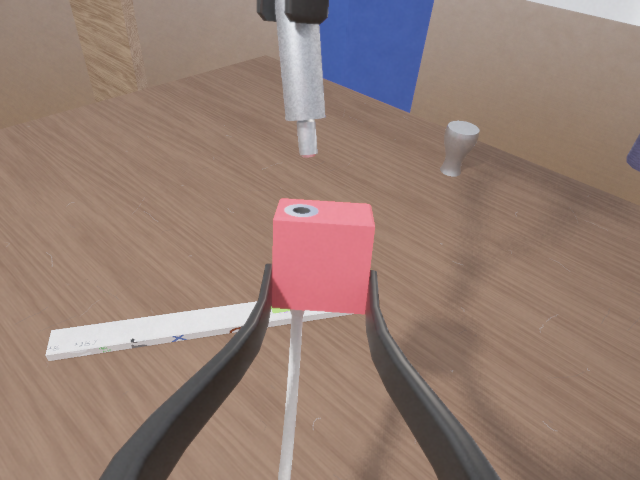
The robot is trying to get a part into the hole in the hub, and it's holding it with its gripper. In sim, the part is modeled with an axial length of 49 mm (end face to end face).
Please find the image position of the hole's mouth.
(301,210)
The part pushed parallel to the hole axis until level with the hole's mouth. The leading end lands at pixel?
(306,209)
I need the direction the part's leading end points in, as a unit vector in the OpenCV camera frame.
[0.08, 0.94, 0.33]
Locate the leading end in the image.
(308,156)
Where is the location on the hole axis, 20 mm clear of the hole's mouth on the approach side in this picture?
(304,147)
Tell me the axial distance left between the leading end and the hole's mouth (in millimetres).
17.2 mm
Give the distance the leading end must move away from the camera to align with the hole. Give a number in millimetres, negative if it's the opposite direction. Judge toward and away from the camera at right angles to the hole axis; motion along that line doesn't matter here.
-1.1
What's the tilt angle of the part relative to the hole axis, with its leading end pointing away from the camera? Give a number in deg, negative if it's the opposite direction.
-7
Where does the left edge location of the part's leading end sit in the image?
(302,156)
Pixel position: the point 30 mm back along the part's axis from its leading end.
(299,48)
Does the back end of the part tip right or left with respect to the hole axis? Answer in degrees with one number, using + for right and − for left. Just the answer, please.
-7
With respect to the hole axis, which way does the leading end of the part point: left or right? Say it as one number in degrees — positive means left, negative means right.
-7
